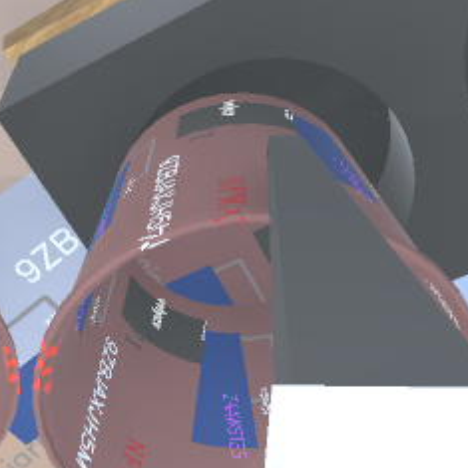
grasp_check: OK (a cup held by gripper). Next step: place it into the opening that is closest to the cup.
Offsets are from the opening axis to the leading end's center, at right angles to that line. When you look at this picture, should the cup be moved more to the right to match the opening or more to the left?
right
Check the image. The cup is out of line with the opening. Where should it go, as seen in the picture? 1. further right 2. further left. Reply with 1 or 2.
1
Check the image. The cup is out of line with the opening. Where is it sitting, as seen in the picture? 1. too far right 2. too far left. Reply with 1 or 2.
2
